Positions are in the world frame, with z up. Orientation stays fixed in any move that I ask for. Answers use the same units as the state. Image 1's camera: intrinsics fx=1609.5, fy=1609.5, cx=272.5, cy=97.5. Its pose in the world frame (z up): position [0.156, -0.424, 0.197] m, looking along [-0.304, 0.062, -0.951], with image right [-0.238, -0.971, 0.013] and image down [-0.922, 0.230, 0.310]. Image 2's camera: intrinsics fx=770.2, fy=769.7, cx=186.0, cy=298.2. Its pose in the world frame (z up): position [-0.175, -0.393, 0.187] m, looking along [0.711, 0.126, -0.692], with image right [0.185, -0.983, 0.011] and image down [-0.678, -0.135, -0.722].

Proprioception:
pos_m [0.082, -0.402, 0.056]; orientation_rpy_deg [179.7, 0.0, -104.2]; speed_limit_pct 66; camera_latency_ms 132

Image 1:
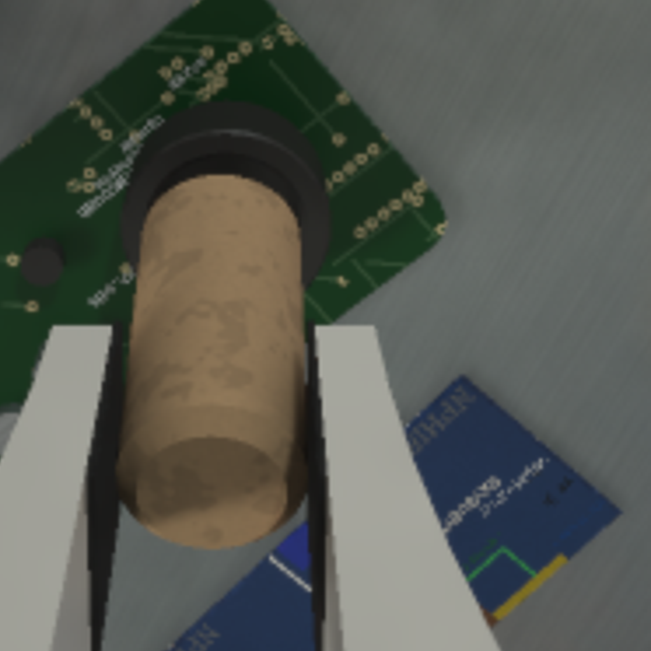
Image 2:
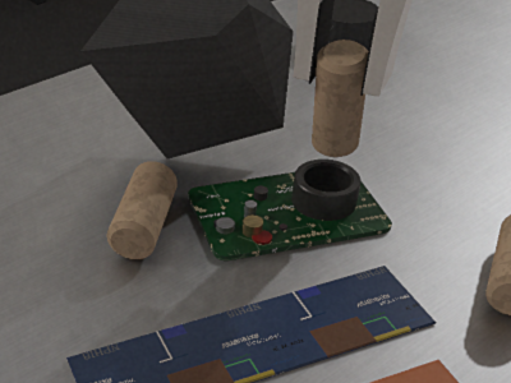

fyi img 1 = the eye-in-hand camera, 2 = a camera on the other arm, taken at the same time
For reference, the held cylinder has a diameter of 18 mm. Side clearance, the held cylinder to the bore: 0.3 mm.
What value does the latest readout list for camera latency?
132 ms

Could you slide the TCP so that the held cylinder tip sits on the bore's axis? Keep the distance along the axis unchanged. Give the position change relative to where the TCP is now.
[-0.005, 0.001, 0.000]
